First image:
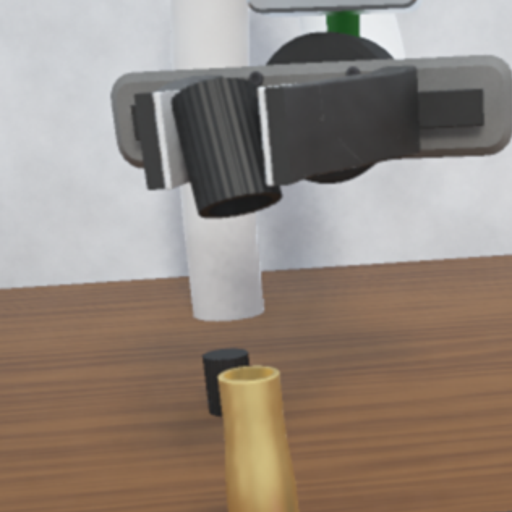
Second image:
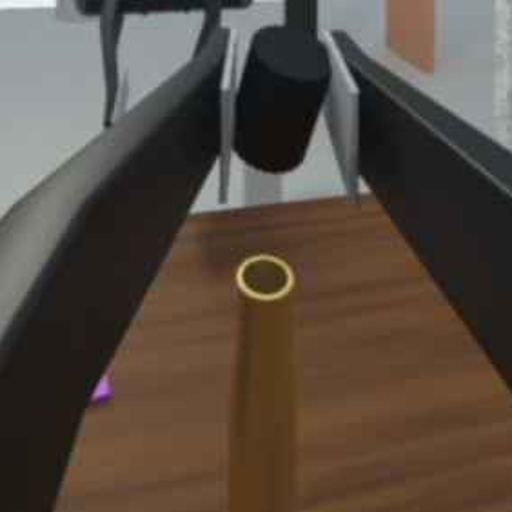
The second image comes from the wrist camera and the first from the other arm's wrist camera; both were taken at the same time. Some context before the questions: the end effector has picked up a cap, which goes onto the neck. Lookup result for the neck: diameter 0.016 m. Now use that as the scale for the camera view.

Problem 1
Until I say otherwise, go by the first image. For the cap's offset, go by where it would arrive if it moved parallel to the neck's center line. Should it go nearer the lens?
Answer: Yes
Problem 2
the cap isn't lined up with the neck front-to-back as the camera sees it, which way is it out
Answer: back, away from the camera
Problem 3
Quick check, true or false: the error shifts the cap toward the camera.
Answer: False
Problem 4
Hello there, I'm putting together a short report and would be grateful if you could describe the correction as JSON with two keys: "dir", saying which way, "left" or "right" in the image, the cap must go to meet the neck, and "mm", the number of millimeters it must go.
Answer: {"dir": "left", "mm": 2}
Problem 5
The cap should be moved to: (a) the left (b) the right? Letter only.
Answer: a
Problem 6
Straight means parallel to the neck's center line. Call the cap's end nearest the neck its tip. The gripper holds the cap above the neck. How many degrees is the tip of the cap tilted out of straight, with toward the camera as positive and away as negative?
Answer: +19°
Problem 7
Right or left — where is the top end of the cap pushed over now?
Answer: It is pushed over to the left.
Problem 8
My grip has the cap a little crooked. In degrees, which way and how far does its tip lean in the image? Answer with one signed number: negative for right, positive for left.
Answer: -8°
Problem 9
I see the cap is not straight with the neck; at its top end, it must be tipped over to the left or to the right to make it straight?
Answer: It must be tipped to the right.
